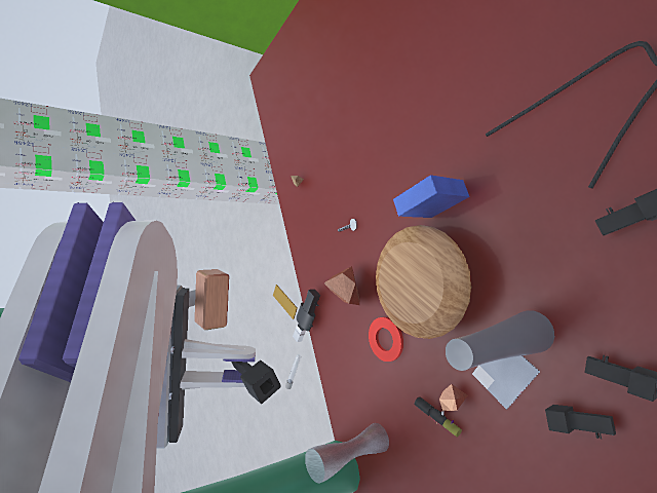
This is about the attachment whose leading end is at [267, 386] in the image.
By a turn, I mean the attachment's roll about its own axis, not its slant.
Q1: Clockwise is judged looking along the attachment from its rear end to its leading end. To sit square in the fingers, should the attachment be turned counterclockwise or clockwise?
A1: Counterclockwise

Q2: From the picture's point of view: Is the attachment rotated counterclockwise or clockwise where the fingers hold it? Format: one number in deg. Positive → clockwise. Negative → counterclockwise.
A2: -30

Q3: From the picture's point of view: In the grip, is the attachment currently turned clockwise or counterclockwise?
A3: Counterclockwise
